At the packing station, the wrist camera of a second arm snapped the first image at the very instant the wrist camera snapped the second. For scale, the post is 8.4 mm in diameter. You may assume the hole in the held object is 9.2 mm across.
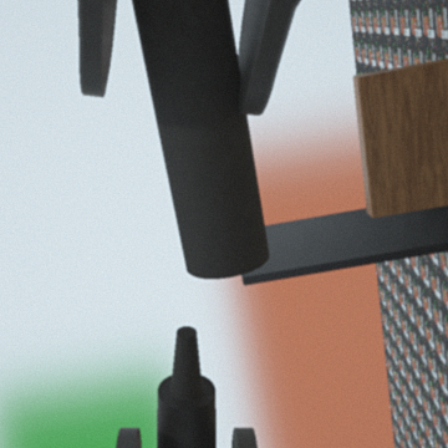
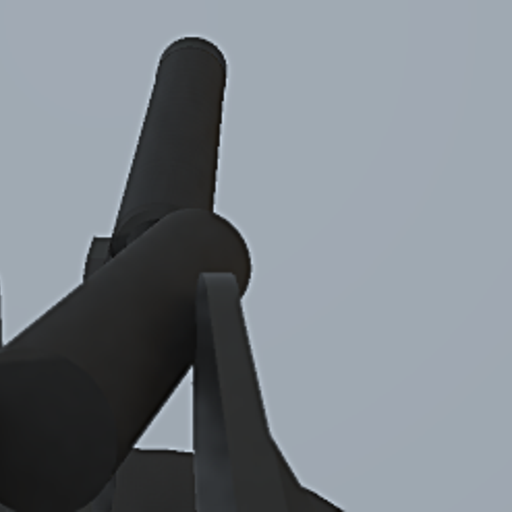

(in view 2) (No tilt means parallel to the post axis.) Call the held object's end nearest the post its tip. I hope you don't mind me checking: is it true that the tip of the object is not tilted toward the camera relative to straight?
Yes
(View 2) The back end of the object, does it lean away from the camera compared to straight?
No
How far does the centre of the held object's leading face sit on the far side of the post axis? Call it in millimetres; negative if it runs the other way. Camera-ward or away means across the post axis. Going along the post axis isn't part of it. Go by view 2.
-11.6
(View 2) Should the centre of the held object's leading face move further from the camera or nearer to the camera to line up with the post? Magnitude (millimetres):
further, 11.6 mm
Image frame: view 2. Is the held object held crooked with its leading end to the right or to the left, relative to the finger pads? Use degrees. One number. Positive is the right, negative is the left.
17.6
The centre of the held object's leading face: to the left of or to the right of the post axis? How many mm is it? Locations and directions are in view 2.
right, 4.3 mm
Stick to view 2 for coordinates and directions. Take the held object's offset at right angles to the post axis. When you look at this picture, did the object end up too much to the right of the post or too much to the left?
right
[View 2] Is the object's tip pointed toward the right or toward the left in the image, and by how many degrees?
Toward the right, 11.9°
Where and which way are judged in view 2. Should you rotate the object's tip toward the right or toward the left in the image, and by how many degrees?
Toward the left, 11.9°
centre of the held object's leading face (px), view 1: [228, 263]
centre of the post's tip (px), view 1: [186, 331]
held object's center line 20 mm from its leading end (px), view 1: [200, 114]
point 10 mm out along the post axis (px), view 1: [186, 261]
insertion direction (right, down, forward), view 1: [0.00, 0.86, 0.51]
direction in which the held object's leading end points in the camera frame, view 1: [0.19, 0.92, 0.34]
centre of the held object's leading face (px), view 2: [196, 263]
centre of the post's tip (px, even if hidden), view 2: [142, 342]
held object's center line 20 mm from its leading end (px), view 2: [143, 319]
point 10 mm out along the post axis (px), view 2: [133, 391]
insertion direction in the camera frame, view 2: [0.12, -0.24, 0.96]
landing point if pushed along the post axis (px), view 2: [198, 249]
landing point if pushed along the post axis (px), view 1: [227, 284]
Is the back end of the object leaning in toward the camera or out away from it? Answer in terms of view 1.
away
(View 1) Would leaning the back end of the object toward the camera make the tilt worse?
No
